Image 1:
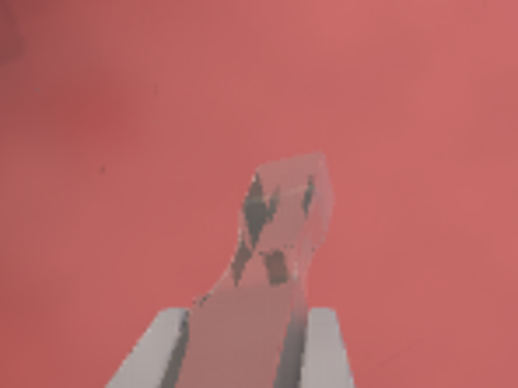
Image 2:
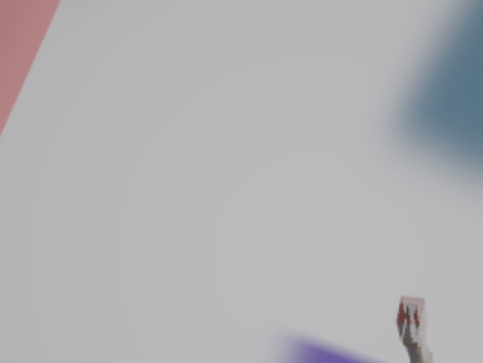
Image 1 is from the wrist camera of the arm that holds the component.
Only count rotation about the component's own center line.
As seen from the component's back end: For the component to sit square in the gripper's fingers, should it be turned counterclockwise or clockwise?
Clockwise
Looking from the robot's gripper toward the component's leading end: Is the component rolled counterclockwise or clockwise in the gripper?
Counterclockwise
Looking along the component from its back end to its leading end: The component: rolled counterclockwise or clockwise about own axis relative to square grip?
Counterclockwise
